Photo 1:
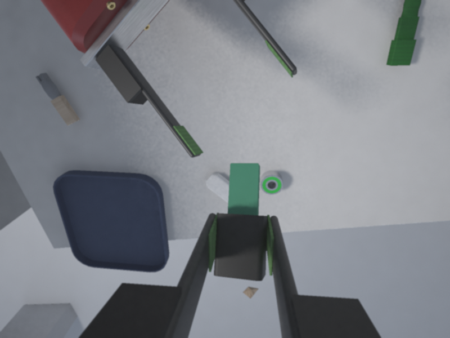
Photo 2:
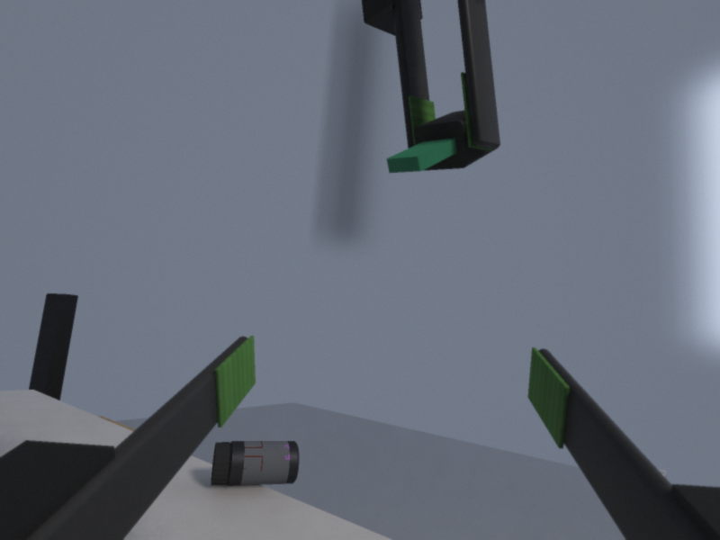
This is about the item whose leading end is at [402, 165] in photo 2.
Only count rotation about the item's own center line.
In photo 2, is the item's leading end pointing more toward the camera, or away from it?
toward
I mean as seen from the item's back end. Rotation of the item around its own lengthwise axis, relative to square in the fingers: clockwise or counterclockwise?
counterclockwise
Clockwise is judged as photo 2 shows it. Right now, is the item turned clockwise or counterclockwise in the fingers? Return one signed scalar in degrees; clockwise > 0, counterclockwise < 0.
10
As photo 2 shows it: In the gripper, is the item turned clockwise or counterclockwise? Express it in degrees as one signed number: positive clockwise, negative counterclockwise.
10
